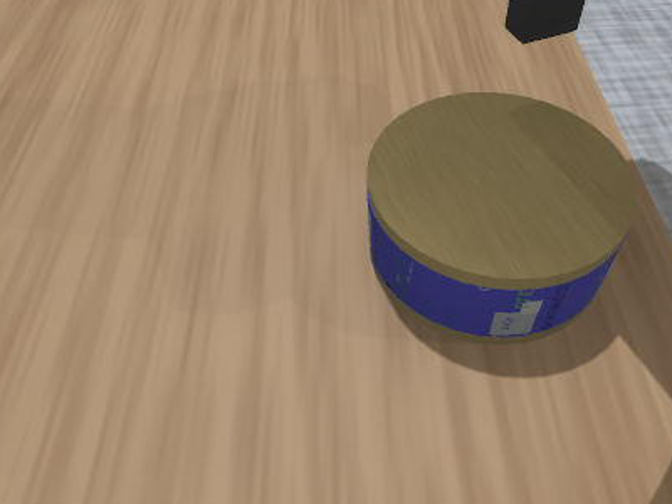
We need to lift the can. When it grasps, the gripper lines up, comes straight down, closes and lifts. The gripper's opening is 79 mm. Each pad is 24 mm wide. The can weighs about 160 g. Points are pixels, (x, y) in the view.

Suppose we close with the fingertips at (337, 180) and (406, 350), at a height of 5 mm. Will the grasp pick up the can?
No.
